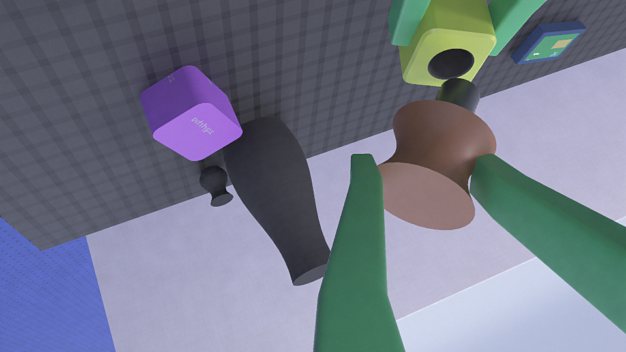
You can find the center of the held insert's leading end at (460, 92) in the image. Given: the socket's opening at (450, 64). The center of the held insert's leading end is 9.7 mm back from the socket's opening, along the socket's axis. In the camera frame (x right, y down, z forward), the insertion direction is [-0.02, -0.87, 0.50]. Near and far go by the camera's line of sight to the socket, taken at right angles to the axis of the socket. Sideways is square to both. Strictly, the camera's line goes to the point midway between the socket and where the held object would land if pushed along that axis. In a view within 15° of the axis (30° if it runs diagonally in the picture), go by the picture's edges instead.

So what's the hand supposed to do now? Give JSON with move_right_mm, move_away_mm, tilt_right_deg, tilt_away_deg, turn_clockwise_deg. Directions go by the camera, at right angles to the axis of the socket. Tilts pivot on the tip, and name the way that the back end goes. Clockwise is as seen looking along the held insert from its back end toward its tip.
{"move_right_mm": -1.4, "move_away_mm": -4.7, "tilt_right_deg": 23, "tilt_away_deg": 10, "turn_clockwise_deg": 0}
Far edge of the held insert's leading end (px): (461, 105)
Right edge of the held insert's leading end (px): (479, 93)
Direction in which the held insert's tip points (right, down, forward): [0.41, -0.78, 0.47]
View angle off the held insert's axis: 47 deg
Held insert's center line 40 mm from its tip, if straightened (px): (479, 188)
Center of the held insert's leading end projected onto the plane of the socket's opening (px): (456, 71)
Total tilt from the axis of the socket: 25 deg
